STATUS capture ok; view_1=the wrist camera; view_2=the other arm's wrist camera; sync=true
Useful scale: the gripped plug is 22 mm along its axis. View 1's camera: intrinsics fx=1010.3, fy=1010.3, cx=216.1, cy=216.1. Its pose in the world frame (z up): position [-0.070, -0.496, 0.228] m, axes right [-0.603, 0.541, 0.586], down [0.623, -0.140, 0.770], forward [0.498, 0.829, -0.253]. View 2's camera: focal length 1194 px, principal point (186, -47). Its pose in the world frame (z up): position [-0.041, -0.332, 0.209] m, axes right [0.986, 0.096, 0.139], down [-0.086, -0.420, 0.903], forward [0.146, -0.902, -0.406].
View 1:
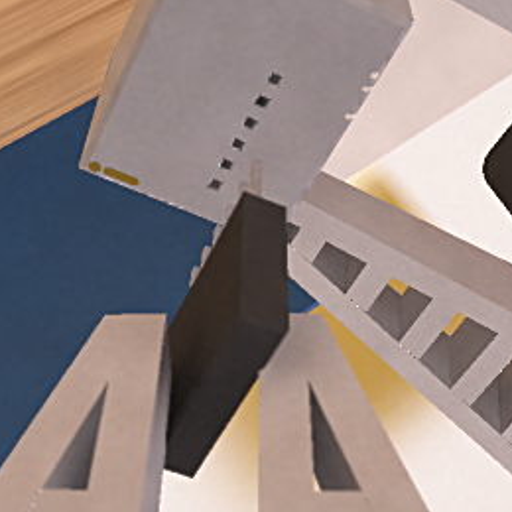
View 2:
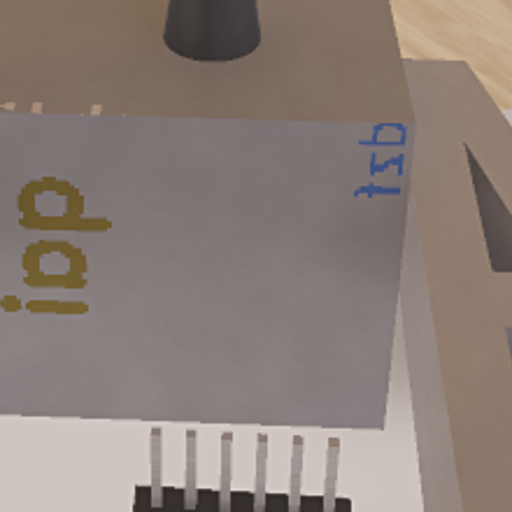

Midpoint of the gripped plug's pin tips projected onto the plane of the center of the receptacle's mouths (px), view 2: (248, 328)
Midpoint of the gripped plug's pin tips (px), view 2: (244, 436)
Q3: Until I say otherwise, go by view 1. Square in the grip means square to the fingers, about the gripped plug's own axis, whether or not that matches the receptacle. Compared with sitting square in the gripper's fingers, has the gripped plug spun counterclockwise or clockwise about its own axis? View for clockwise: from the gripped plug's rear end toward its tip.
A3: Clockwise
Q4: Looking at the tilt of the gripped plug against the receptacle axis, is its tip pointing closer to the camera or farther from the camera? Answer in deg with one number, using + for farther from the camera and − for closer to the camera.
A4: 0
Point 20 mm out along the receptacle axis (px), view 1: (237, 268)
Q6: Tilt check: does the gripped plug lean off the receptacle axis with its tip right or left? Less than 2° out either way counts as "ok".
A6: ok
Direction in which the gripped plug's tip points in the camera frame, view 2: [0.01, -0.90, -0.44]
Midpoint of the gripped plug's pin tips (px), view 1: (225, 218)
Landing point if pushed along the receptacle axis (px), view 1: (229, 155)
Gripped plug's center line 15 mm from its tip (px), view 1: (218, 336)
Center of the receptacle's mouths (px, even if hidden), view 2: (208, 329)
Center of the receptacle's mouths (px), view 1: (244, 134)
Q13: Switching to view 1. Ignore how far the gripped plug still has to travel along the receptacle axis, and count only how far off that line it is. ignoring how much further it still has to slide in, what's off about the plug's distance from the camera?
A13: it's too far
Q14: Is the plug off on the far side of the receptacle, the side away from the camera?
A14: Yes
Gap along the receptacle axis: 0.010 m
